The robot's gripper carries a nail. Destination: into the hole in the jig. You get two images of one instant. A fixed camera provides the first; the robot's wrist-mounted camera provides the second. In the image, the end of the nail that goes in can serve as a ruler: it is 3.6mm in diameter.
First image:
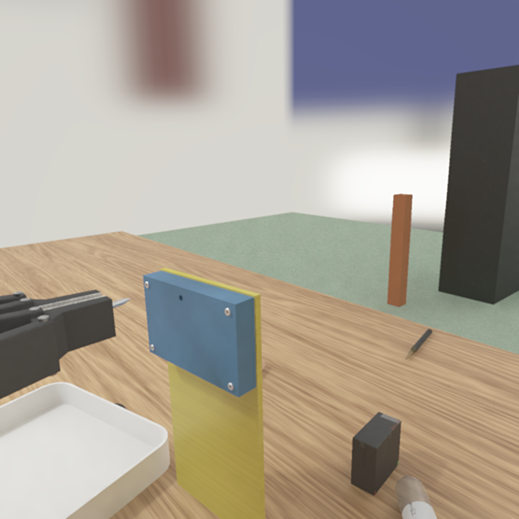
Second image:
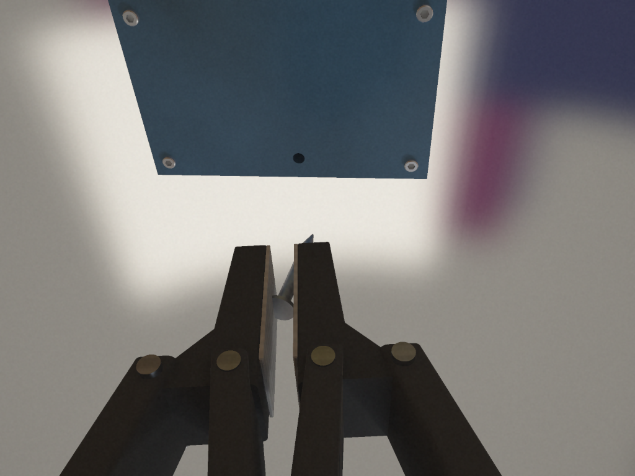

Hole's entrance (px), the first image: (180, 298)
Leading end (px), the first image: (130, 298)
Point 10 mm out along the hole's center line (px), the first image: (167, 302)
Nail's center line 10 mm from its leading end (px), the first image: (116, 303)
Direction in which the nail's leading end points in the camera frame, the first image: [0.53, -0.22, 0.82]
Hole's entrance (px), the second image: (298, 158)
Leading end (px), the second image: (312, 234)
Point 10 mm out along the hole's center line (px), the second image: (294, 175)
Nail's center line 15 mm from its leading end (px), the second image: (297, 270)
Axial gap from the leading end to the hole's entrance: 30.7 mm
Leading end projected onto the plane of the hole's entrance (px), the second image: (321, 175)
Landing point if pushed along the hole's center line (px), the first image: (173, 286)
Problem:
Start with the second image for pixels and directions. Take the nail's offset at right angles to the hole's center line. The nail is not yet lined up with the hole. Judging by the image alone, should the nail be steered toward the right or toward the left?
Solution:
Toward the left
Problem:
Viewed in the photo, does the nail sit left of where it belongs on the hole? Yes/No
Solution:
No
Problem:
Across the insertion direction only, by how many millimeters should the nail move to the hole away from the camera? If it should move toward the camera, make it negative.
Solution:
-4.7 mm
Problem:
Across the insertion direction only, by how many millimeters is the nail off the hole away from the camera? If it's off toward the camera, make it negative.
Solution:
+4.7 mm
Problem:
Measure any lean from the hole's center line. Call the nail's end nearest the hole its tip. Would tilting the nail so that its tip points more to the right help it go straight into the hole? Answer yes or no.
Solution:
no
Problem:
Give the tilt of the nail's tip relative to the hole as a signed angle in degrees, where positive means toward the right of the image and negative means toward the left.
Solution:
+10°
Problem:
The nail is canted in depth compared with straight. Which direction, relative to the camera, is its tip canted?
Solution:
Toward the camera
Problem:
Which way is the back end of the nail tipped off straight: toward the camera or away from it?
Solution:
The back end is tipped away from the camera.
